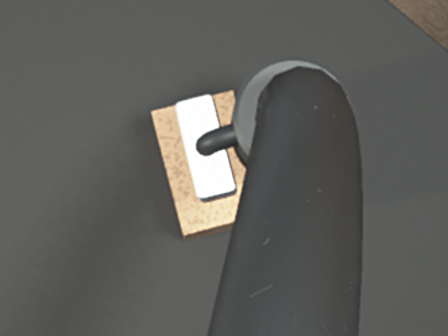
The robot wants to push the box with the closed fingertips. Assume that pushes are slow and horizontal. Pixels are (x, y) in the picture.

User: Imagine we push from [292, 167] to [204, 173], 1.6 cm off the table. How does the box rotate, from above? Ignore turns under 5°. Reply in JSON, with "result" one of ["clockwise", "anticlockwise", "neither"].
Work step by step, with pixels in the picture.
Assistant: In the picture, it goes mostly left.
The center of mass is at [207, 169].
The push's line passes through the center of mass.
Pushing left, through the center of mass, slides it with almost no turn.
Answer: {"result": "neither"}
